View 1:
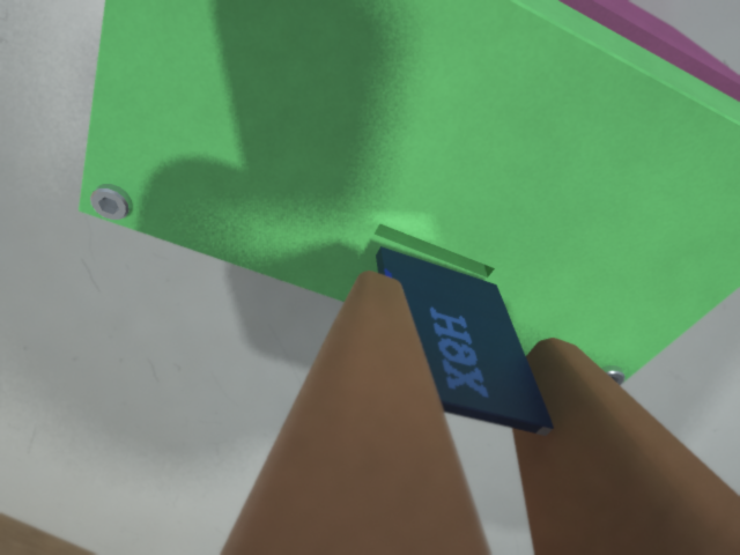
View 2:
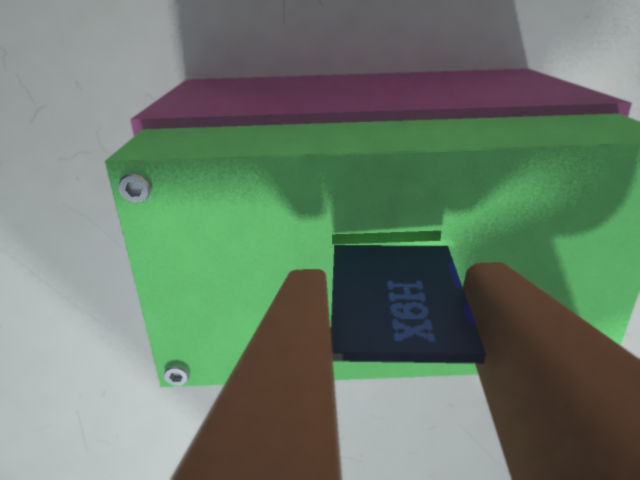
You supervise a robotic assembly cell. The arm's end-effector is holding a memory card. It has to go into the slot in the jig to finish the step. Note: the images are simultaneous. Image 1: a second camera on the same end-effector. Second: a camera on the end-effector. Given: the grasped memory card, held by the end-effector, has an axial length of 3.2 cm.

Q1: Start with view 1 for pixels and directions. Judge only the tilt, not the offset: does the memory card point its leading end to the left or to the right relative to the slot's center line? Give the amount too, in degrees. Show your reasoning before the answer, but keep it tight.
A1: Leading end at [438, 269]
30 mm back along its center line: [475, 404]
If it were straight, that would be at [454, 407]
The difference has a component of 21.4 px to the right
At about 7.31 px/mm, that's 21.4 / 7.31 = 2.9 mm
Its tail end leans asin(2.9 / 30) = 6° that way, so its leading end points to the left
Final answer: Left, 6 degrees
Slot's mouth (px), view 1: [435, 251]
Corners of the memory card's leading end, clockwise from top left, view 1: [380, 245], [496, 283], [490, 291], [375, 254]
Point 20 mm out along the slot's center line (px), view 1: [445, 328]
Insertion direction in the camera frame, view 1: [0.02, -0.65, 0.76]
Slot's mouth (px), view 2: [386, 237]
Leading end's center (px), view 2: [390, 248]
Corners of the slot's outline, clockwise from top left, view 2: [331, 234], [441, 230], [440, 240], [331, 244]
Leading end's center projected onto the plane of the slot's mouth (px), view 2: [386, 237]
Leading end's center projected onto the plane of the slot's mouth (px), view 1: [435, 251]
